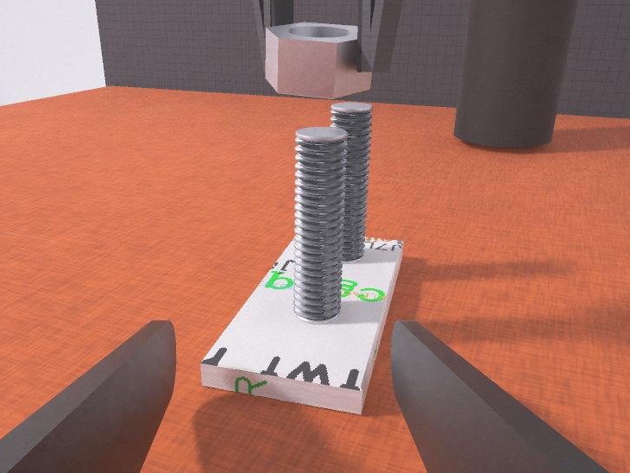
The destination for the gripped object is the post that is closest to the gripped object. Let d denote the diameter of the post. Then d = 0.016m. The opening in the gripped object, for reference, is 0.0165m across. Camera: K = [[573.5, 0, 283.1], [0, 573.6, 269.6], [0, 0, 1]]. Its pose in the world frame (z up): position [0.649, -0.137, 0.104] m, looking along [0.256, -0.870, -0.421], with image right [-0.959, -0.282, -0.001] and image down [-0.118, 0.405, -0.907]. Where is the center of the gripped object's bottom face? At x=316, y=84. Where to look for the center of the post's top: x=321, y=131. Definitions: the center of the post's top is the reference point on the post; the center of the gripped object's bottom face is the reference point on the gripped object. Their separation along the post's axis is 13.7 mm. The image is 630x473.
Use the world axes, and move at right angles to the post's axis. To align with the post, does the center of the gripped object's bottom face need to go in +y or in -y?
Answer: -y
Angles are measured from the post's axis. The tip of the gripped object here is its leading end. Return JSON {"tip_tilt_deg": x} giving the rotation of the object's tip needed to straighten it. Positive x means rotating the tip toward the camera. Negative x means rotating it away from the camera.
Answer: {"tip_tilt_deg": 7}
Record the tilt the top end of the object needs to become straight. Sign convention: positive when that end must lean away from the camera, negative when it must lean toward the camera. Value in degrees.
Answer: 7°
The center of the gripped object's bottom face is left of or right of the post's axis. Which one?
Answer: left
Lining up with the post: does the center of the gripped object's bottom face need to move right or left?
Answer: right
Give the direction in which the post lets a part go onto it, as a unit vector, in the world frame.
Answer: [0.00, 0.00, -1.00]
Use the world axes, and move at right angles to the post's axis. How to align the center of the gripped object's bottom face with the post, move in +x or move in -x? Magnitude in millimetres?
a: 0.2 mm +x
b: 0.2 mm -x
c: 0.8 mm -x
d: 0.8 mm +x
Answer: c
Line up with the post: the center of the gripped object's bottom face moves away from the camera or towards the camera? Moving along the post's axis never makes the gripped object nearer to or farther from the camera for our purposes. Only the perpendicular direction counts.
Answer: away
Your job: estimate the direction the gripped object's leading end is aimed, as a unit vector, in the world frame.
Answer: [0.06, -0.11, -0.99]
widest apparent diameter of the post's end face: 50 px
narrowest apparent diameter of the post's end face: 10 px
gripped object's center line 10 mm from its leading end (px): x=318, y=46
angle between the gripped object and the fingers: 12°
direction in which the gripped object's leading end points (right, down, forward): [-0.02, 0.85, 0.53]
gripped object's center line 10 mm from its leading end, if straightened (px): x=317, y=45
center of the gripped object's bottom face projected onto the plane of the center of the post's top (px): x=315, y=134
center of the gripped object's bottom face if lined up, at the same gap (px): x=323, y=82
